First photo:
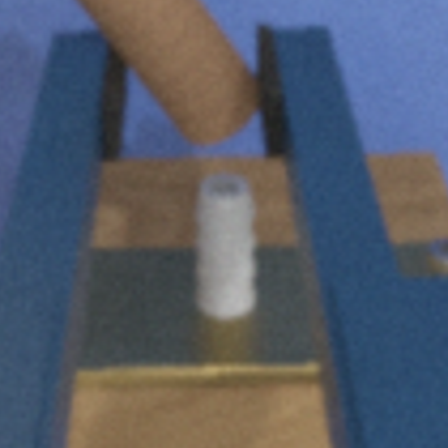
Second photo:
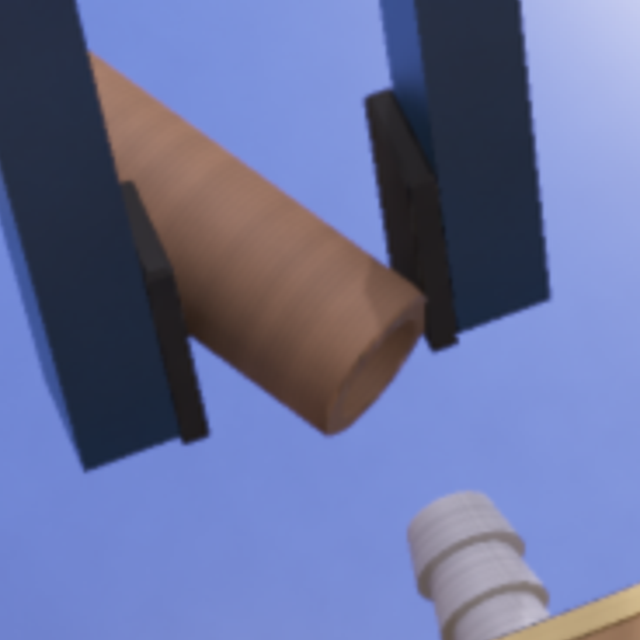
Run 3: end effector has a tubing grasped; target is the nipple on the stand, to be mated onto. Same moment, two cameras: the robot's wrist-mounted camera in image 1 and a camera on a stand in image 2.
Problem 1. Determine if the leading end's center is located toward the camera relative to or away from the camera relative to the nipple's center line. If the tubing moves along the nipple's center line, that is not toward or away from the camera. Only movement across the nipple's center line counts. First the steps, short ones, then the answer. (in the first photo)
The first photo: leading end at x=222, y=110, nipple at x=224, y=186
The second photo: leading end at x=379, y=368, nipple at x=448, y=519
Let g be the gap along the axis, d the offset away from the first photo's camera, and s the offset to the right in the first photo
s ≈ -0.1 mm
In the first photo it looks 10.6 mm out along the axis: 0.85 g + 0.52 d = 10.6
In the second photo it looks 13.1 mm out along the axis: 0.87 g - 0.49 d - 0.06 s = 13.1
Solving: g = 13.8 mm, d = -2.2 mm
Answer: toward

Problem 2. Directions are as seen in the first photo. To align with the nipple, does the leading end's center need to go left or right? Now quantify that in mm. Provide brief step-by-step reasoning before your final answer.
Leading end at x=222, y=110, nipple at x=224, y=186
Gap along the axis ≈ 13.8 mm
Pushed straight on, it lands at x=223, y=194
Its miss has a component of 0.7 px left
Scale that way ≈ 6.73 px/mm
Offset = 0.7 / 6.73 = 0.1 mm
Answer: 0.1 mm right

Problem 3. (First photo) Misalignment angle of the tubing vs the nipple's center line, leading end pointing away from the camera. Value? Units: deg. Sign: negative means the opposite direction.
+13
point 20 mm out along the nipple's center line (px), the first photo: x=223, y=64
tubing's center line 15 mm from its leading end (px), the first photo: x=169, y=38
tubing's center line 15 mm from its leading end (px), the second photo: x=229, y=258
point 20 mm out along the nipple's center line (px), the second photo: x=355, y=322
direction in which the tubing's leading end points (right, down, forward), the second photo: [0.80, 0.58, -0.15]
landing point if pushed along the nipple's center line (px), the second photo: x=444, y=505

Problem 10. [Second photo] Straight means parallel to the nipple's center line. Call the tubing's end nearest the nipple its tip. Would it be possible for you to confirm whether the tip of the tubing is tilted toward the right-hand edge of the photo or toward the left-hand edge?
It is tilted toward the right-hand edge.

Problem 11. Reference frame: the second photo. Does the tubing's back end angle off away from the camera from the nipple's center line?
no

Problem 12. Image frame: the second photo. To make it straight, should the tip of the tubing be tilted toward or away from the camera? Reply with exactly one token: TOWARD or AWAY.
TOWARD
